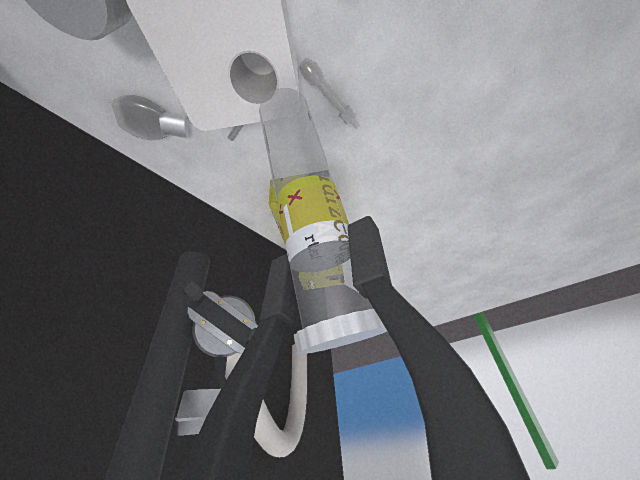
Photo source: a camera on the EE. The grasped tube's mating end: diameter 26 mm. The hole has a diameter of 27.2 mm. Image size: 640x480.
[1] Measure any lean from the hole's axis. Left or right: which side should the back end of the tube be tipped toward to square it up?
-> Left
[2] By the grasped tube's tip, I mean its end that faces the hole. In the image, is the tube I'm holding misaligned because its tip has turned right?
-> No
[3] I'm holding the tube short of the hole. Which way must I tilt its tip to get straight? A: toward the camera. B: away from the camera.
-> B
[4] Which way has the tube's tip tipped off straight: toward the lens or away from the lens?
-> Toward the lens, by 8°.
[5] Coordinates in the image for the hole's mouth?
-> (253, 80)
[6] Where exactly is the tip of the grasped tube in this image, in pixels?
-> (283, 111)
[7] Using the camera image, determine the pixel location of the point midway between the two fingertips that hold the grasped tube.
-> (321, 246)
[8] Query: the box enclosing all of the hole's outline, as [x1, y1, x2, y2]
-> [229, 53, 276, 104]
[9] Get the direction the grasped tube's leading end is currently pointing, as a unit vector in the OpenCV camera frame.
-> [-0.24, -0.86, 0.45]
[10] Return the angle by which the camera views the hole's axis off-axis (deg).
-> 20°
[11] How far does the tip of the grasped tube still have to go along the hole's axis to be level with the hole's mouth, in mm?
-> 32.2 mm
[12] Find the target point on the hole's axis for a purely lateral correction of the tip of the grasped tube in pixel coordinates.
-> (248, 104)
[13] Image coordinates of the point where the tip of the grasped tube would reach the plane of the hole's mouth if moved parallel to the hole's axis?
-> (284, 87)
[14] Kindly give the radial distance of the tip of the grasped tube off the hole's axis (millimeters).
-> 18.2 mm
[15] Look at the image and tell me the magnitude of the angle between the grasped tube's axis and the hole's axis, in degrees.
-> 15°
